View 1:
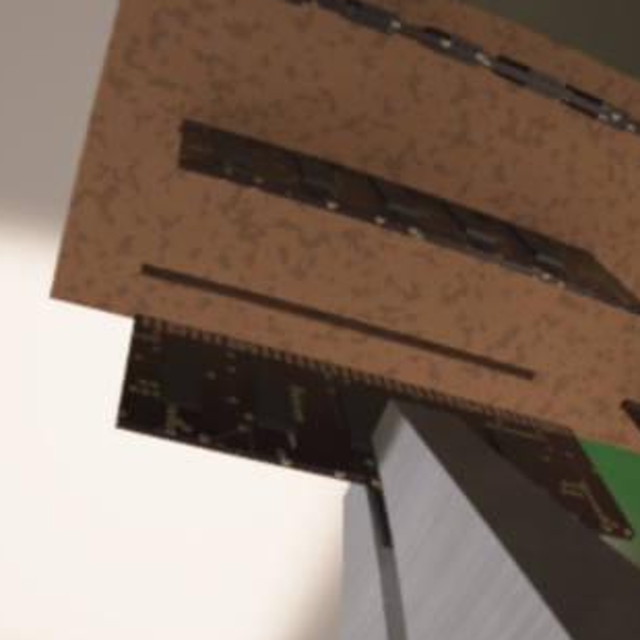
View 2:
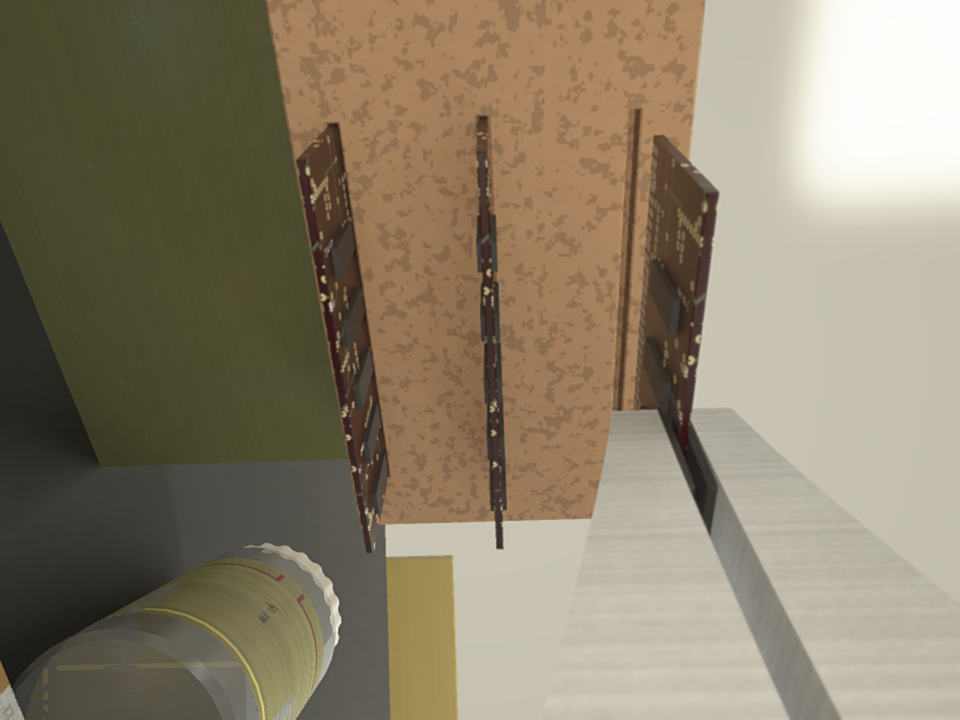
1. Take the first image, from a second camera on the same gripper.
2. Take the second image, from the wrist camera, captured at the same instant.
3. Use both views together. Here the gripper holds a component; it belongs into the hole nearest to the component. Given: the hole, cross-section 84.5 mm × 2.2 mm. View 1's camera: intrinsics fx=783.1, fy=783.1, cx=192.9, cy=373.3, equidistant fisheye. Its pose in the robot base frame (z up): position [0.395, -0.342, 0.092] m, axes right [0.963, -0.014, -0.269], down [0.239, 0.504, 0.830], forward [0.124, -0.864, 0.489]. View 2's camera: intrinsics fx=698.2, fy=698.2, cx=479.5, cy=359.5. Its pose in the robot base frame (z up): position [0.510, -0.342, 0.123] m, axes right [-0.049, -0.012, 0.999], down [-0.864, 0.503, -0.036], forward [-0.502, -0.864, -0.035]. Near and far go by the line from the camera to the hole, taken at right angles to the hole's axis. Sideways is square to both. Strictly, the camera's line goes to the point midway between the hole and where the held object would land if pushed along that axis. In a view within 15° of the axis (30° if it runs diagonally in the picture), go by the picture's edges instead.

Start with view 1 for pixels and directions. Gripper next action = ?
It's lined up and straight, so guide it straight in.
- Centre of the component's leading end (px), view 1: (372, 377)
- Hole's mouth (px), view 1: (354, 325)
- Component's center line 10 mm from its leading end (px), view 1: (383, 409)
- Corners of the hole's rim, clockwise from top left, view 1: (149, 265), (531, 371), (527, 380), (147, 275)
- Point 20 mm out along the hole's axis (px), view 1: (373, 378)
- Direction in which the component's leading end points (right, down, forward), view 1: [0.01, -0.51, 0.86]
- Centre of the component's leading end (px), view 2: (640, 362)
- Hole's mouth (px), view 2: (622, 316)
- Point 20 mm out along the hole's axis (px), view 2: (640, 363)
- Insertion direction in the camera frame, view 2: [0.01, -0.50, 0.86]
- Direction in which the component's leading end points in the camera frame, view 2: [0.01, -0.50, 0.86]
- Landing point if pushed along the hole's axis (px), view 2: (623, 315)
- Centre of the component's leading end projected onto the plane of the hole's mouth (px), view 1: (354, 326)
